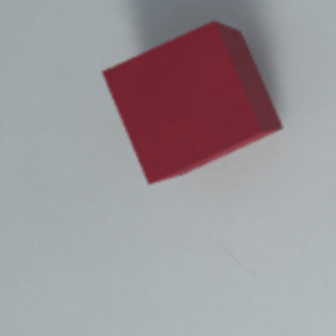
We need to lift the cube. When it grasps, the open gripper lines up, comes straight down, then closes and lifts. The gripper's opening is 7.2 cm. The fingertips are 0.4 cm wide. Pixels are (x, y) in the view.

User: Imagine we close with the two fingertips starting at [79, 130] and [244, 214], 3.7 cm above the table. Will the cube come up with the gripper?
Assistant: No
